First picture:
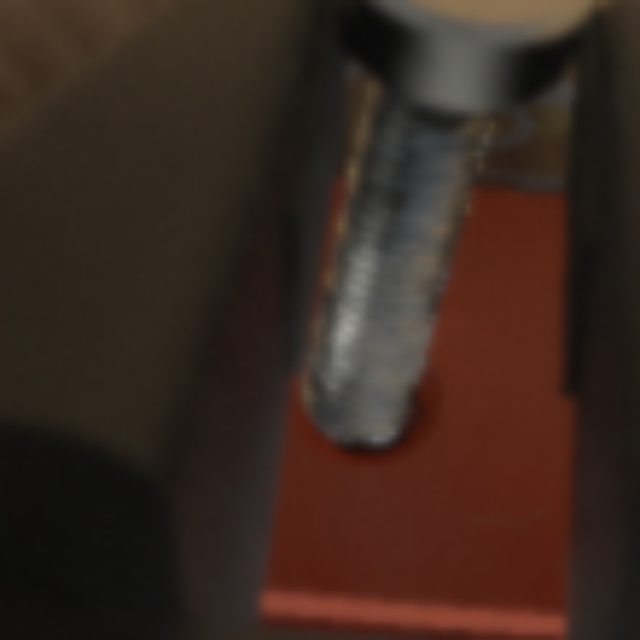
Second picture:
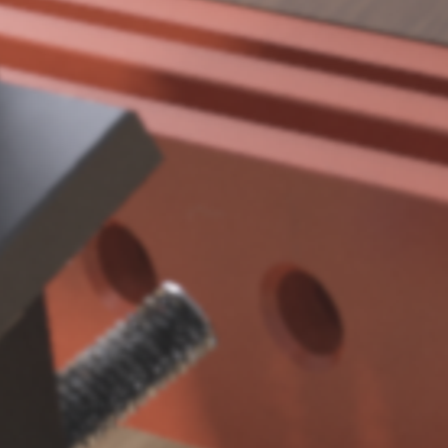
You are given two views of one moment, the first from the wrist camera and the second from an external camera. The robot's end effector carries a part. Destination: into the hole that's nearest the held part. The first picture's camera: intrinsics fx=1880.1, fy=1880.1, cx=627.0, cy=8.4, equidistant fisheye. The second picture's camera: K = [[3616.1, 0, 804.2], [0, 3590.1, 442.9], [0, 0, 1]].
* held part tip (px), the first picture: (355, 402)
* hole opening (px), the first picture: (366, 395)
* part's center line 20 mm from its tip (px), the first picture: (402, 214)
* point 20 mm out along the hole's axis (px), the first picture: (360, 294)
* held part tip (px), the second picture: (191, 315)
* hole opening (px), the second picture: (301, 317)
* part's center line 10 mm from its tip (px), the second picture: (114, 377)
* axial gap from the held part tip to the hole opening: 13.8 mm
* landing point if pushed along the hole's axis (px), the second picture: (292, 264)
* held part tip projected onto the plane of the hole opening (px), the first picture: (360, 464)
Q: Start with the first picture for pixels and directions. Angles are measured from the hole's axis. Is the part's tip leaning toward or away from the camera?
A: It's leaning toward the camera.
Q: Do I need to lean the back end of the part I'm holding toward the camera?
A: Yes.
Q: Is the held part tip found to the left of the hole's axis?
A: yes
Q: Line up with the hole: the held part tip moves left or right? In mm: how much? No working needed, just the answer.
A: 0.9 mm right
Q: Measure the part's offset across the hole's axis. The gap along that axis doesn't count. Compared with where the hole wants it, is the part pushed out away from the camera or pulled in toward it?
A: Pulled in
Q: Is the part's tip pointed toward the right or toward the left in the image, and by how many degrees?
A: Toward the left, 11°
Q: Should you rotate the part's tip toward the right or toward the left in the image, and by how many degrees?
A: Toward the right, 11°
